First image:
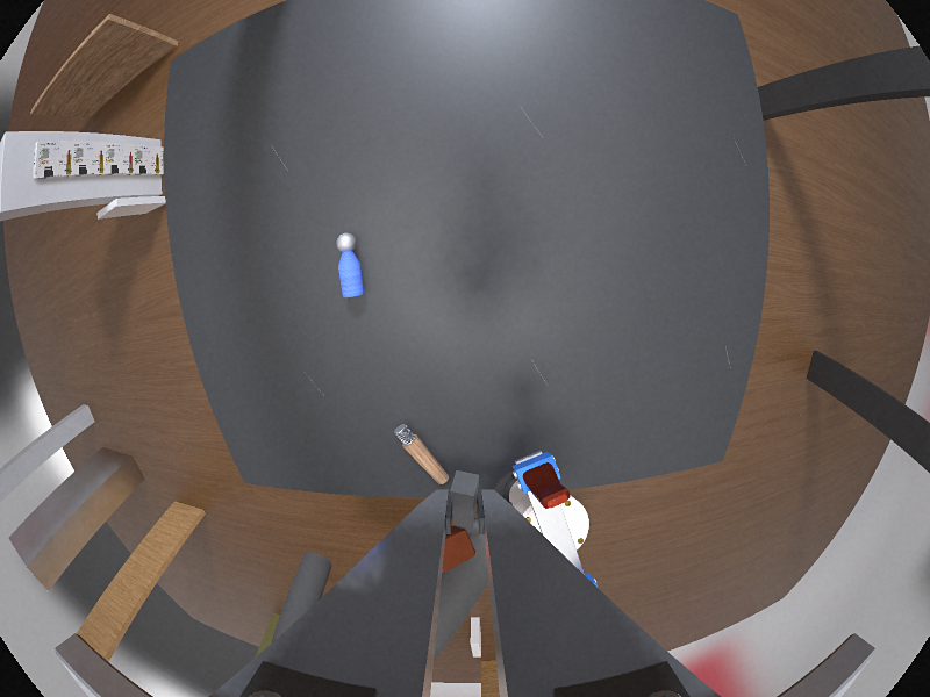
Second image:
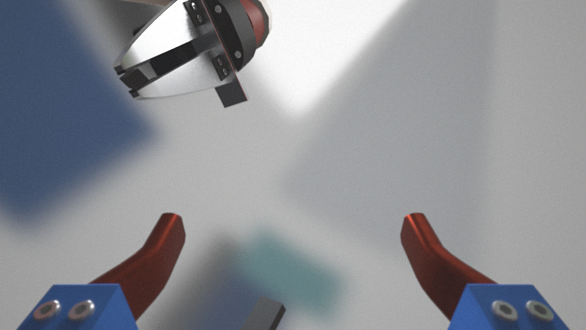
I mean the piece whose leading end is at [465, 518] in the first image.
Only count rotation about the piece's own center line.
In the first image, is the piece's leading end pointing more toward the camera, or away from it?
away
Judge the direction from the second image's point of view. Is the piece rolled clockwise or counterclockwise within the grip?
counterclockwise
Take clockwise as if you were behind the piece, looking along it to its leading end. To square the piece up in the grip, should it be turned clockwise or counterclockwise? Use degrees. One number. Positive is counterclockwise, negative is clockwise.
+13.5
